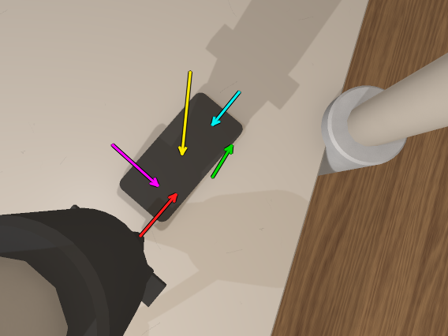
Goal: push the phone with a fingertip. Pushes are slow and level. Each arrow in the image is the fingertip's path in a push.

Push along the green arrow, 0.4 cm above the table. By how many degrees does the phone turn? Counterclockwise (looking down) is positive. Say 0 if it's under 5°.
0
